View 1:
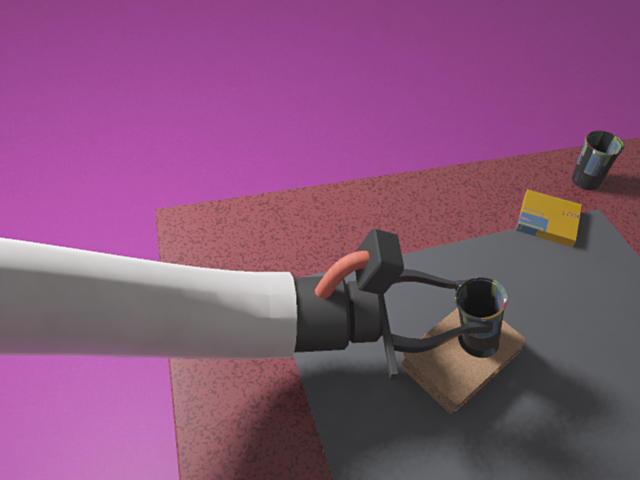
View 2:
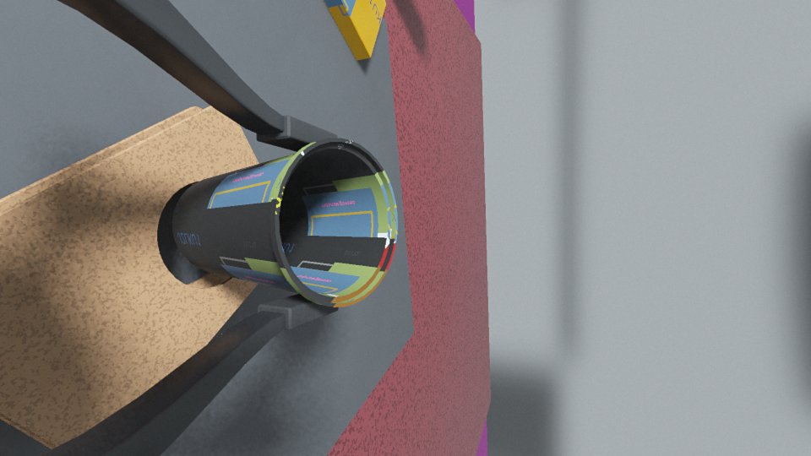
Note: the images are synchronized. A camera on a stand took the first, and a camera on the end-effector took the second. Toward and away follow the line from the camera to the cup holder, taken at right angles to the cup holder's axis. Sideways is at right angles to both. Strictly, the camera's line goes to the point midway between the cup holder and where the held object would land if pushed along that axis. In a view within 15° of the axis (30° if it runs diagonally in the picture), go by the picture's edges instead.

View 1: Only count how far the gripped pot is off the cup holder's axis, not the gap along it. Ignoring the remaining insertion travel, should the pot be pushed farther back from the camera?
No.

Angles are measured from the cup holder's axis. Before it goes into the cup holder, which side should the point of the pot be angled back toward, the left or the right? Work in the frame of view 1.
It should be angled back toward the left.

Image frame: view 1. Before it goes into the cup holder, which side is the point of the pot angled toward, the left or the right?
It's angled toward the right.

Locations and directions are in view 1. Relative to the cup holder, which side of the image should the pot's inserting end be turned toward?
Left

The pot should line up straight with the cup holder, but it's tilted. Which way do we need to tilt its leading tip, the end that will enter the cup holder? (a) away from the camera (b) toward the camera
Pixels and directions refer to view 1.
b
